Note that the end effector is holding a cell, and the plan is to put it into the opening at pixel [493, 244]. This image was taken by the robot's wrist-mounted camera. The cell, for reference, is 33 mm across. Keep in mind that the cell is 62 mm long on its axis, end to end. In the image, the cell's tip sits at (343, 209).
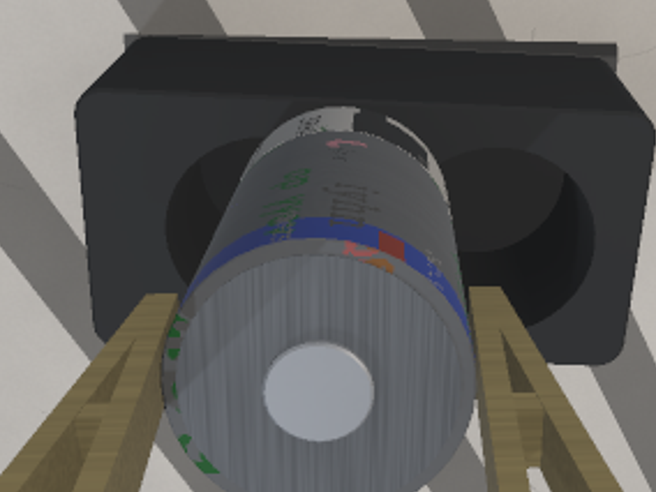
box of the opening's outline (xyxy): [392, 147, 595, 333]
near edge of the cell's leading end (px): (334, 106)
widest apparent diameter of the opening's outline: 204 px
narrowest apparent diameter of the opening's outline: 184 px
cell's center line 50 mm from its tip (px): (325, 343)
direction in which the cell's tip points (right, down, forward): [-0.01, -0.37, 0.93]
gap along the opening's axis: 3.1 mm
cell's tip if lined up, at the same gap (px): (495, 252)
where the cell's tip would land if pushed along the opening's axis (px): (344, 202)
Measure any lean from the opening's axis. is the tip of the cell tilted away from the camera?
yes
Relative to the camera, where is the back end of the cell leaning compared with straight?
Toward the camera
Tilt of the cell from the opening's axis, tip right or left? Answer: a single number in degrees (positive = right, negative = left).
0
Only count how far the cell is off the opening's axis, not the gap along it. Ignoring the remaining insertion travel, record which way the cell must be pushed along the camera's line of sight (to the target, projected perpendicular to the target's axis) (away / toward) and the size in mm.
Away, 9.0 mm
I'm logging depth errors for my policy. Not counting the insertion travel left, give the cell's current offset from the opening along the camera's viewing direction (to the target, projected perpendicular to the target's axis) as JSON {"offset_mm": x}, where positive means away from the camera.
{"offset_mm": -9.0}
